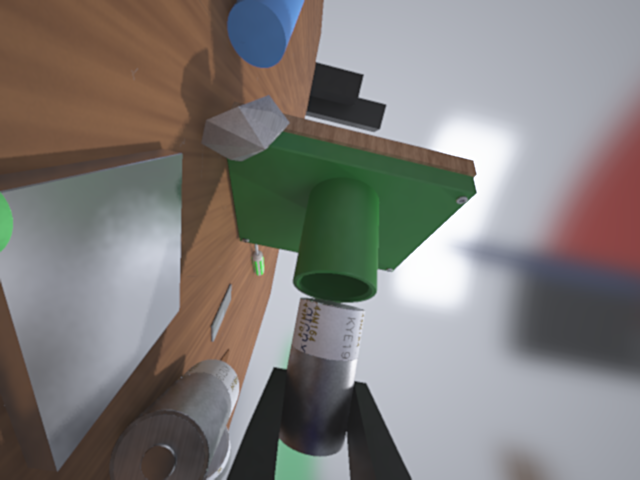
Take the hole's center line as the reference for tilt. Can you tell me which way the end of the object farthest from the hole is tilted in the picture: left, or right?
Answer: Left

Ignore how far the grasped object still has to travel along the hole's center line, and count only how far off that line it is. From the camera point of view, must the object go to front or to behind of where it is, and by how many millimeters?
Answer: To front, 4 mm

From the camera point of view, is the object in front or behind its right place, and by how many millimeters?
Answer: Behind, 4 mm

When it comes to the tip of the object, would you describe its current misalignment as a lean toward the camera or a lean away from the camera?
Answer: Toward
